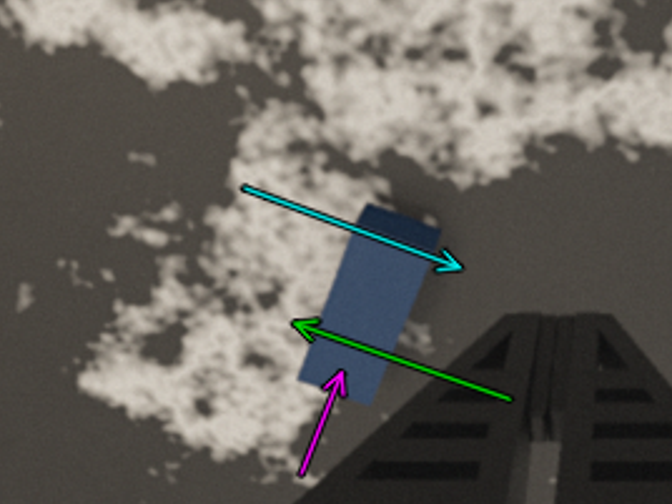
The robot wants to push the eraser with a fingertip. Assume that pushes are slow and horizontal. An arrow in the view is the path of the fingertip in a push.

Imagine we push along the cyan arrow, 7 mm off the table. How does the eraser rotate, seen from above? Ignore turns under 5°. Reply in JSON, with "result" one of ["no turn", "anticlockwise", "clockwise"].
{"result": "clockwise"}
